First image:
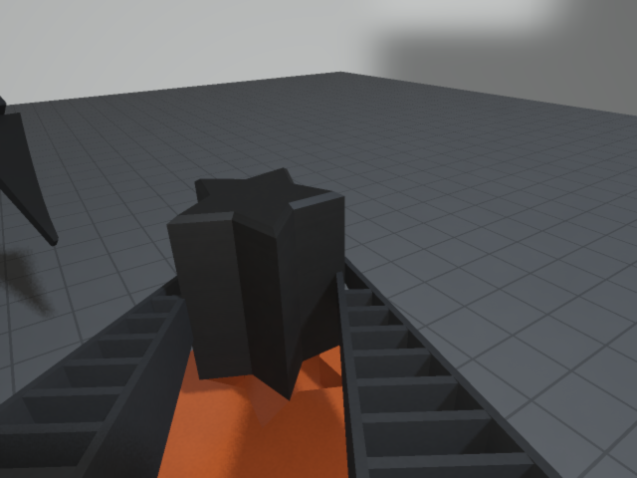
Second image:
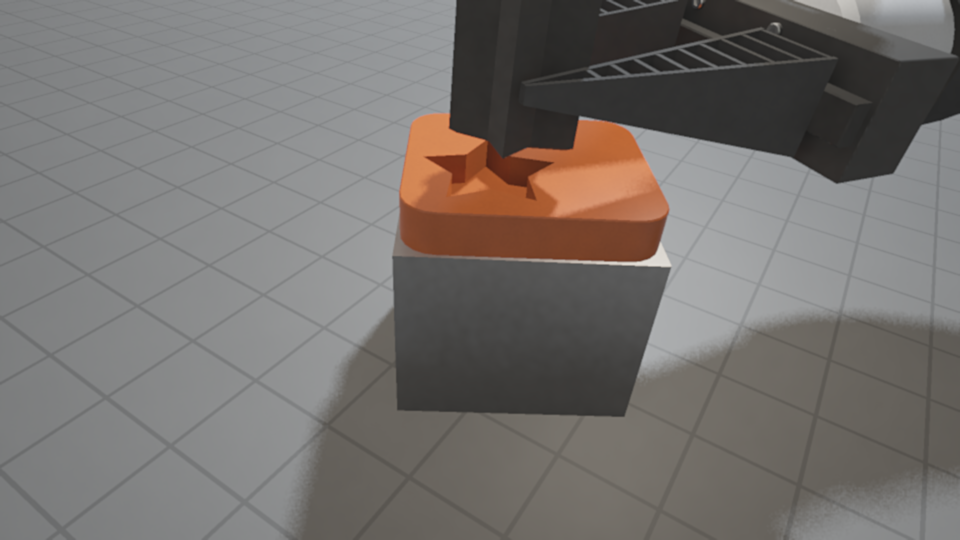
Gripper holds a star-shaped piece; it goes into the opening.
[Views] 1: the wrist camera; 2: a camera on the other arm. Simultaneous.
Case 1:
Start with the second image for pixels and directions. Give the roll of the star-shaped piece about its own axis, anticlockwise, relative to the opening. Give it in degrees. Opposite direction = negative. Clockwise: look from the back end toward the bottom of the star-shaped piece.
+23
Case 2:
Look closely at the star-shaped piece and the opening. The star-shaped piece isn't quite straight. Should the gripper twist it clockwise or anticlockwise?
clockwise
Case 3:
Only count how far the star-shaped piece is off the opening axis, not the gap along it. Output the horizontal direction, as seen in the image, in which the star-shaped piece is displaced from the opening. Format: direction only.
right
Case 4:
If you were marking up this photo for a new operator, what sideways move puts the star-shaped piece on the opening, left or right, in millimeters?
Left, 6 mm
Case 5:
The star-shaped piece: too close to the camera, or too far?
Too far
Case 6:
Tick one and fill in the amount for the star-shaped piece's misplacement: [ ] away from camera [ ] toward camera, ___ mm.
Away from camera, 2 mm
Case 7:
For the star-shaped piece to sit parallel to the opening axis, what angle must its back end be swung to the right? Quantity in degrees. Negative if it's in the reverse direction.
-1
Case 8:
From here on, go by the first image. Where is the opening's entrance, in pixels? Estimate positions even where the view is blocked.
(277, 363)
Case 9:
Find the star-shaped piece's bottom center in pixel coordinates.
(270, 348)
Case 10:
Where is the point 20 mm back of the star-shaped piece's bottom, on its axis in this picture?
(263, 285)
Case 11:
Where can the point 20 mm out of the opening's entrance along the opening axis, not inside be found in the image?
(273, 306)
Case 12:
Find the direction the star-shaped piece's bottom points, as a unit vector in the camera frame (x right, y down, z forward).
[0.03, 0.88, 0.47]
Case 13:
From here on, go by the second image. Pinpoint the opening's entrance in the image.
(489, 169)
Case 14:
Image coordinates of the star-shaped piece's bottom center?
(512, 134)
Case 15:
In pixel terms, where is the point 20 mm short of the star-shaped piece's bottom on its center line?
(521, 68)
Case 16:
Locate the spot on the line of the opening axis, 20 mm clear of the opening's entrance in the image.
(494, 108)
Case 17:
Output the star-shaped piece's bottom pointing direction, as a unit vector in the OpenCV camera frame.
[-0.08, 0.79, 0.60]
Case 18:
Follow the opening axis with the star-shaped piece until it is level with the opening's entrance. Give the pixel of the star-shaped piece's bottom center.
(509, 167)
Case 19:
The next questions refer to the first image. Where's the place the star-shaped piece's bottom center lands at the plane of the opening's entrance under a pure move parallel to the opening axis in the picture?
(272, 380)
